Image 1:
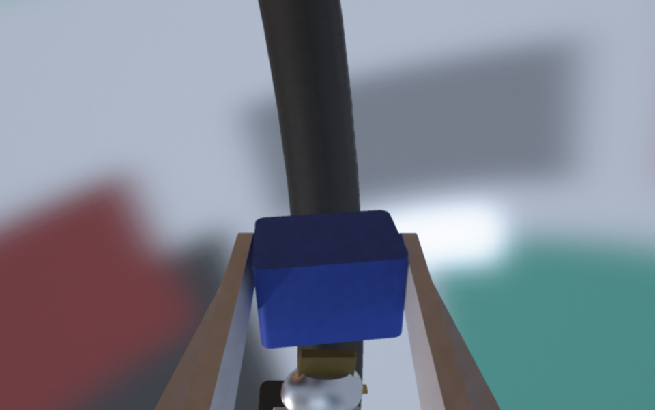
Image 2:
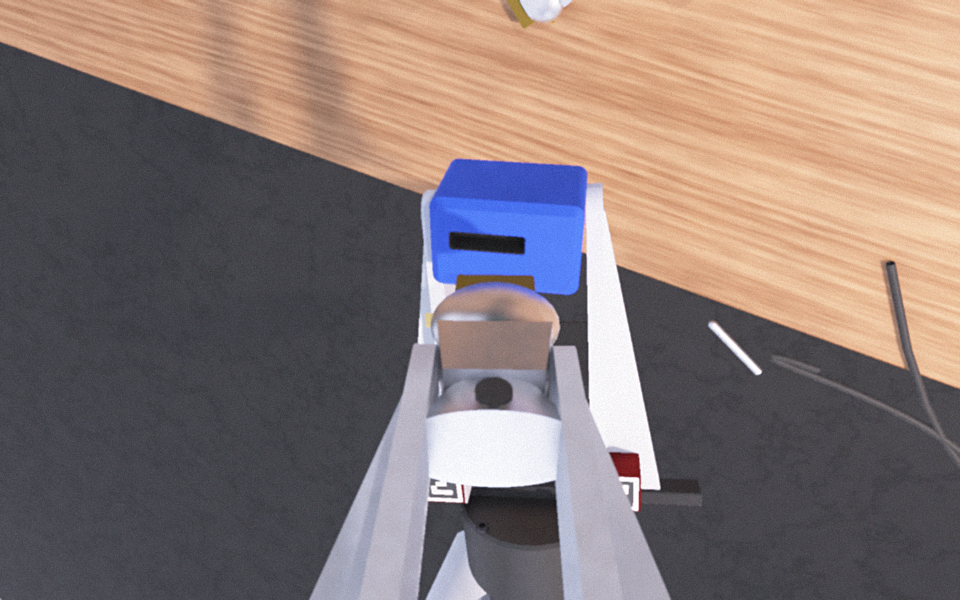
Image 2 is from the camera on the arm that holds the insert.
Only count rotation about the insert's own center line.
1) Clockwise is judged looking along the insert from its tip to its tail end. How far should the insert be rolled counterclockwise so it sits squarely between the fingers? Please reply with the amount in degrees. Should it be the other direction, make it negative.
0.0
